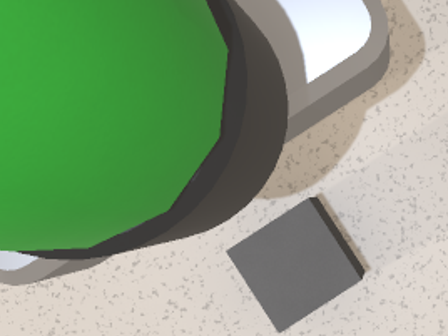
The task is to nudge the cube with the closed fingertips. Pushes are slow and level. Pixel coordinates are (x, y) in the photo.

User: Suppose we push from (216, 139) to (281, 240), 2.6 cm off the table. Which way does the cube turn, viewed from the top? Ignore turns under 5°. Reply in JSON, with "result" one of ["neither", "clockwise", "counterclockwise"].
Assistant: {"result": "neither"}
